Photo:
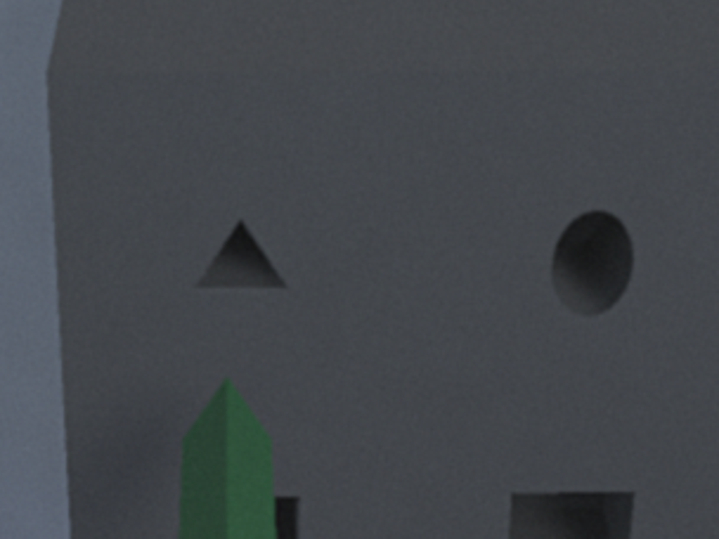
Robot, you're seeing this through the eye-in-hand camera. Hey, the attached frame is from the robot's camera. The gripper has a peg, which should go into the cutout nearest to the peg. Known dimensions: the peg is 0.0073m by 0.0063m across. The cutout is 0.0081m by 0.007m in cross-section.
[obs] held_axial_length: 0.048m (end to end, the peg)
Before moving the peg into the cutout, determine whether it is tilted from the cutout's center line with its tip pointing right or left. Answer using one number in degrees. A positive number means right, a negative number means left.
0
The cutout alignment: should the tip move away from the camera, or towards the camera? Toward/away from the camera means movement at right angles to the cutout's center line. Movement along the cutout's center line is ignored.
towards
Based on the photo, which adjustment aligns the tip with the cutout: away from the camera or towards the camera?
towards
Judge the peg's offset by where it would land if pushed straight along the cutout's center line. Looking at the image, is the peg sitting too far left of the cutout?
Yes
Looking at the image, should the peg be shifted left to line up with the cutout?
No
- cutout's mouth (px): [240, 266]
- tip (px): [227, 414]
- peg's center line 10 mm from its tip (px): [227, 505]
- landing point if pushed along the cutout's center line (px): [227, 340]
